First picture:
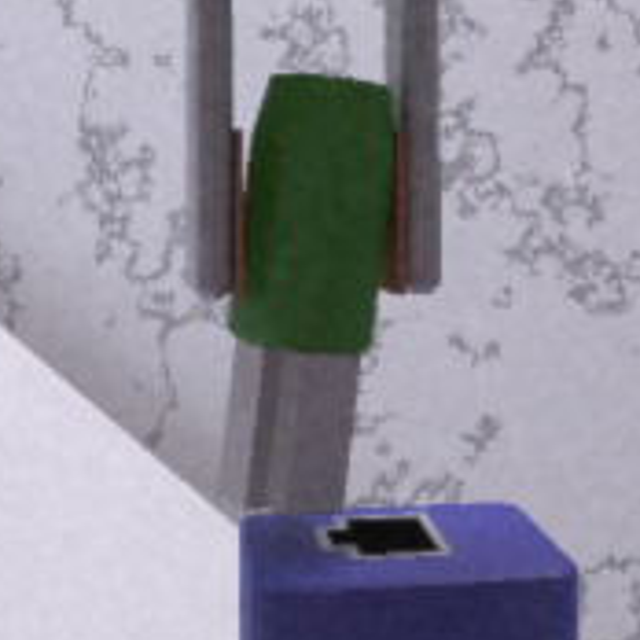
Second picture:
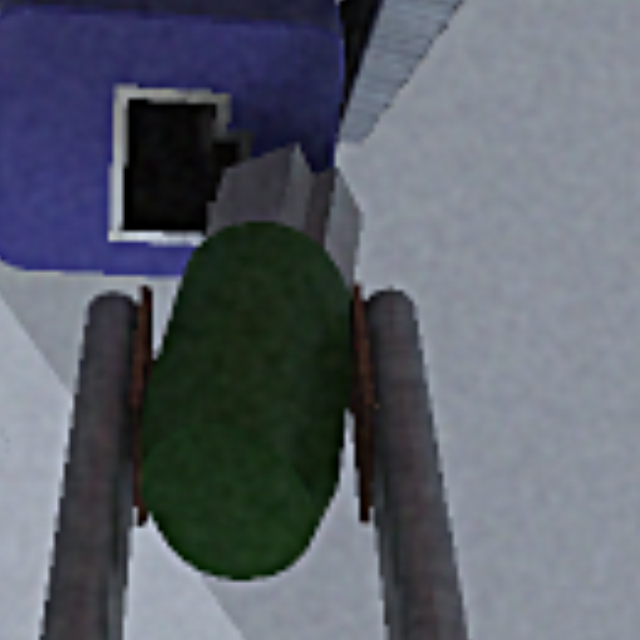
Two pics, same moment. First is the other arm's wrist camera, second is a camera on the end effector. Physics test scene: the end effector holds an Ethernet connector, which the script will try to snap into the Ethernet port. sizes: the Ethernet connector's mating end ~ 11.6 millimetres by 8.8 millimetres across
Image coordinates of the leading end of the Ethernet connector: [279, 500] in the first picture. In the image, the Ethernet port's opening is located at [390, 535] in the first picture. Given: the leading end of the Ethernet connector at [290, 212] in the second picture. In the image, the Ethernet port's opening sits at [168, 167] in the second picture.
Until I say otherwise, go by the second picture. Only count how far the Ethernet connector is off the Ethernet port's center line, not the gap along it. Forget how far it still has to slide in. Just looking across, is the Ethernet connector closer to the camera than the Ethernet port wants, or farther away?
farther away

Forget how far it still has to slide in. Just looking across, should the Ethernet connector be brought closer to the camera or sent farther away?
closer

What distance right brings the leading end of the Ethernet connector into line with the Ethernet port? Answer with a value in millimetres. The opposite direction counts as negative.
-10.3

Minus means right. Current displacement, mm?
-10.3 mm

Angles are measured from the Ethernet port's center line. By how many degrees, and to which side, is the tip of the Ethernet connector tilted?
7° to the right

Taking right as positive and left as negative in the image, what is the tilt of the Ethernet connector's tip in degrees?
7°

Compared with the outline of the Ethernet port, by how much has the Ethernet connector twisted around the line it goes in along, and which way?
Anticlockwise, 30°.

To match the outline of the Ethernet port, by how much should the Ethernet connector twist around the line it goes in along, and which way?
Clockwise, 30°.

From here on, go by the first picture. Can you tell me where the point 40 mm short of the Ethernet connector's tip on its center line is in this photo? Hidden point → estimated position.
[329, 85]

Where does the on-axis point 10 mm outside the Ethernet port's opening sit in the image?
[390, 429]

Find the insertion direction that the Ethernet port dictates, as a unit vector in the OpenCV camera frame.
[0.00, 1.00, -0.02]

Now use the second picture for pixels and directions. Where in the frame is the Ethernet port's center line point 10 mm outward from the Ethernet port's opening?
[163, 223]

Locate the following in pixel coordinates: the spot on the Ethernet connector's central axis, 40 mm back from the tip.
[228, 500]

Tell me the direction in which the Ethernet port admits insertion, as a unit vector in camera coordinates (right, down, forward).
[-0.03, -0.48, 0.88]

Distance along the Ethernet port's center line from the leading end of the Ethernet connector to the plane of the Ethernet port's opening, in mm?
3.3 mm

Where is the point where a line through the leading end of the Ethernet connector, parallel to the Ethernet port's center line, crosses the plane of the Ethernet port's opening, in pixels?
[289, 194]

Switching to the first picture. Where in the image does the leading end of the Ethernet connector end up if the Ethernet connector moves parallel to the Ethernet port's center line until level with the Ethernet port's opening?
[279, 535]

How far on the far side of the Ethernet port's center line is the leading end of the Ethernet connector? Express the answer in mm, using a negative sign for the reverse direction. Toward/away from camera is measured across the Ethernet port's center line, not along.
0.6
